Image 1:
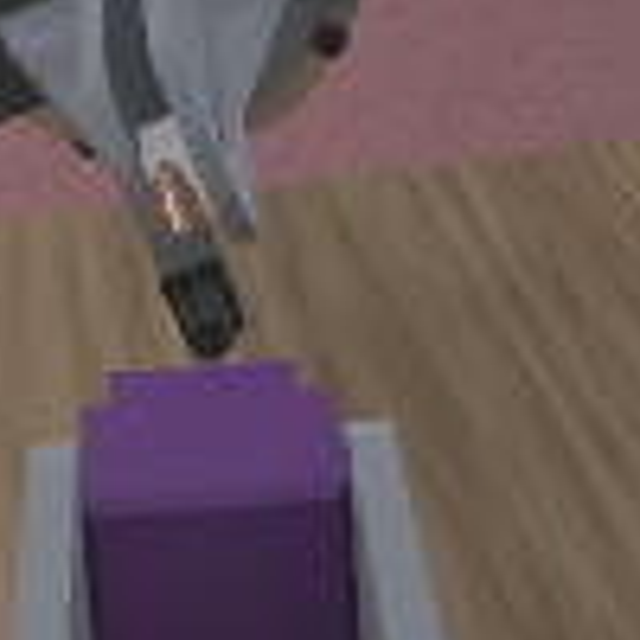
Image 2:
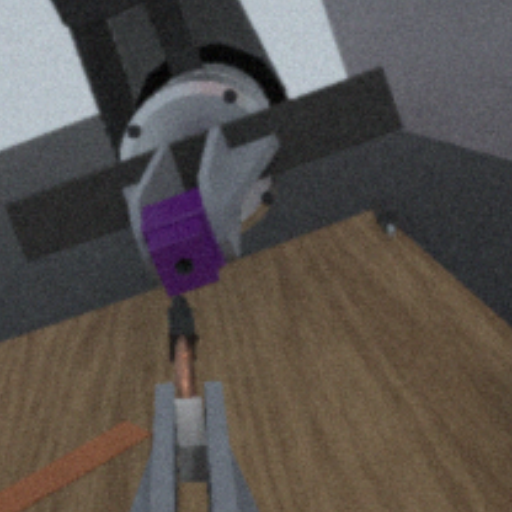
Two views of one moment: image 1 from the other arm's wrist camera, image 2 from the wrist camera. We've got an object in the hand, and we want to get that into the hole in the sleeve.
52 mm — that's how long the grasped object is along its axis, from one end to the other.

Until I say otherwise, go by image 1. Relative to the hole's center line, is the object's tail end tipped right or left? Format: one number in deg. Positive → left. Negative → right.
2
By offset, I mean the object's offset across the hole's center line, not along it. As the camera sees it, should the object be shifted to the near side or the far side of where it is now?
the far side
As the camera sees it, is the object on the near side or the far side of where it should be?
the near side
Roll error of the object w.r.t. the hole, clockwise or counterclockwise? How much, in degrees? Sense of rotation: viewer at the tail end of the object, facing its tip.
Hard to tell from this view: somewhere between 35° clockwise and 6° clockwise. I'd look again from closer, or from another side.
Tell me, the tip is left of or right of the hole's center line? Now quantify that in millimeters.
right, 1.0 mm
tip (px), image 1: (210, 340)
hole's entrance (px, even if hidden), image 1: (207, 451)
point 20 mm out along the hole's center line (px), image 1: (196, 344)
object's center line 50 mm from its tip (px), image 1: (172, 157)
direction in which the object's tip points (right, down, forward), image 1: [0.09, 0.11, -0.99]
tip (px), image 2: (179, 302)
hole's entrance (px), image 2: (184, 266)
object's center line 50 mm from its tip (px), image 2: (192, 457)
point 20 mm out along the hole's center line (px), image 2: (185, 310)
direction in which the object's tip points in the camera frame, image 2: [-0.07, -0.26, 0.96]
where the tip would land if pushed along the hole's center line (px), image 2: (178, 264)
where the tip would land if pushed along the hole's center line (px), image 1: (222, 436)
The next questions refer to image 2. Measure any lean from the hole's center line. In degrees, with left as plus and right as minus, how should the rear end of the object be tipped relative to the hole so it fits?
+2°
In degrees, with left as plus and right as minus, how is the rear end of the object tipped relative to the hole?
-2°
